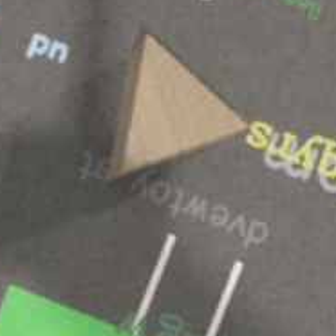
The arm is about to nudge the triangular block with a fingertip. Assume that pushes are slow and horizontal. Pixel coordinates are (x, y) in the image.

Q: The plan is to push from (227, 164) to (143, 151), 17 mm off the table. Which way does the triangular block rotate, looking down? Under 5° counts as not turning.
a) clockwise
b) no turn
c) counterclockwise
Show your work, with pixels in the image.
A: In the image, it goes mostly left.
The center of mass is at (162, 118).
The push's line passes below the center of mass.
Pushing left, below the center of mass, turns it clockwise.
Answer: a
